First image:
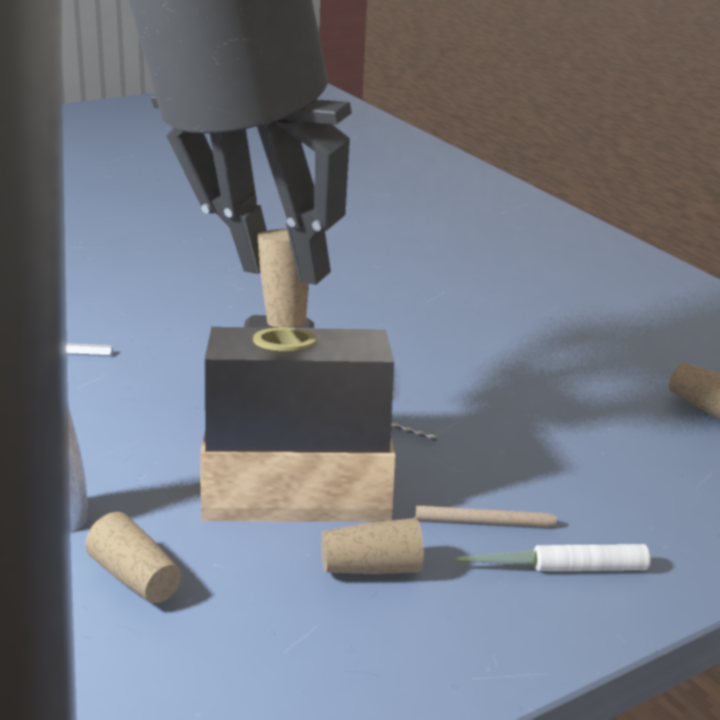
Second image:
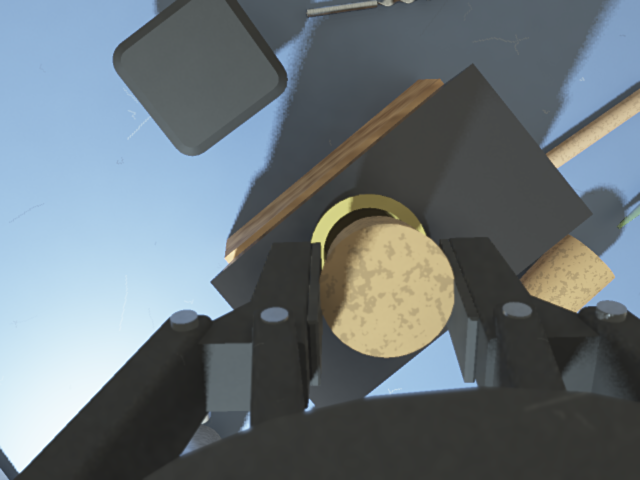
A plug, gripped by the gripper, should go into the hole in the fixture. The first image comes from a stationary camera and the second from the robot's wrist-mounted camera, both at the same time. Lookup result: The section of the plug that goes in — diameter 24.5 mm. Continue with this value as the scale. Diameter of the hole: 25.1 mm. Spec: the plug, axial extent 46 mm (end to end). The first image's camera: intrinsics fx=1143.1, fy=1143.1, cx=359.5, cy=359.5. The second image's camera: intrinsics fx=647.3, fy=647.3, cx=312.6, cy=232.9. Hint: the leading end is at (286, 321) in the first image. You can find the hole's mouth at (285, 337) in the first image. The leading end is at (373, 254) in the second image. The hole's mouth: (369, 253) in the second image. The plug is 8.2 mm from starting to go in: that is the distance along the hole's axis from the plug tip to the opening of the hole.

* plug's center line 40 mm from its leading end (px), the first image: (284, 245)
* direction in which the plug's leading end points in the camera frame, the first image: [0.01, 0.94, 0.34]
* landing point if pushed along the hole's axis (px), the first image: (286, 336)
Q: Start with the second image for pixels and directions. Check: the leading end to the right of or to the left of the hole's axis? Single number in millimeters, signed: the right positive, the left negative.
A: 0
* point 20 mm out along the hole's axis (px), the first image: (285, 299)
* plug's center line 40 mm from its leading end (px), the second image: (384, 285)
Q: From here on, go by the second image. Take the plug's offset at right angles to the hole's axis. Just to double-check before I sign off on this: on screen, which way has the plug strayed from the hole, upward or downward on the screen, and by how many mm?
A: Upward, 1 mm
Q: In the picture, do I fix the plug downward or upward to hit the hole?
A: Fix it downward in the picture.
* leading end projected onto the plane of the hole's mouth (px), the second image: (370, 250)
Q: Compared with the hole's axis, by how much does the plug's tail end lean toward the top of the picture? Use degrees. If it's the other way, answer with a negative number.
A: -1.9
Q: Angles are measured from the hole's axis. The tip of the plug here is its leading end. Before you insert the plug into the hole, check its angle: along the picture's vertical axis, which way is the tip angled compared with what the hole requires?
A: Up
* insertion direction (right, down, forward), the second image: [0.01, -0.09, 1.00]
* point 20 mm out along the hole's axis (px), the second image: (375, 263)
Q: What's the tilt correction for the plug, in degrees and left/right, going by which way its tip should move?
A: 1.7° left
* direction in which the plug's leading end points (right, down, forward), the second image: [0.04, -0.12, 0.99]
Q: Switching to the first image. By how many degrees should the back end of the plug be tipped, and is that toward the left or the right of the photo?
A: 2.5°, toward the right.
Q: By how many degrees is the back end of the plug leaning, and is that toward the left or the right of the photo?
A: 2.5°, toward the left.
